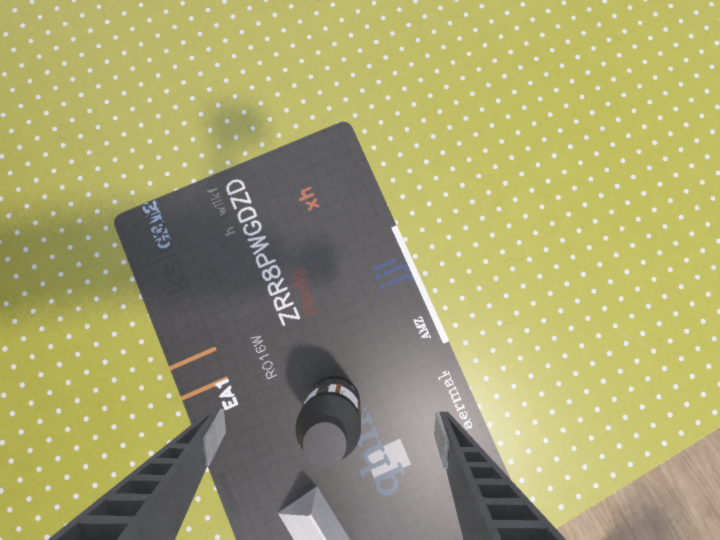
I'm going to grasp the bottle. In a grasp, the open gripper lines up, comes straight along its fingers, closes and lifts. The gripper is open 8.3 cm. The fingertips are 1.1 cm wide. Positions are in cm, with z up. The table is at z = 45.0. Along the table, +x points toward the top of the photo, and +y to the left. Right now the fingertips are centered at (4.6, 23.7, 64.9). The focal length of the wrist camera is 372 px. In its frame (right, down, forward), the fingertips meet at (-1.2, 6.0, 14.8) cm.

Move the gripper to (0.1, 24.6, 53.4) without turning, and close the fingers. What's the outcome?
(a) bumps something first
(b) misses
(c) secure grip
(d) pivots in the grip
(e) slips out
c

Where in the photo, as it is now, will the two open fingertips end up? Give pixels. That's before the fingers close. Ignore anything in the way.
(267, 435) and (387, 436)

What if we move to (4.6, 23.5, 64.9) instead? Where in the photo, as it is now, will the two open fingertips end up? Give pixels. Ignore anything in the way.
(229, 420) and (439, 423)

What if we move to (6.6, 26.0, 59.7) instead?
(217, 351) and (371, 353)
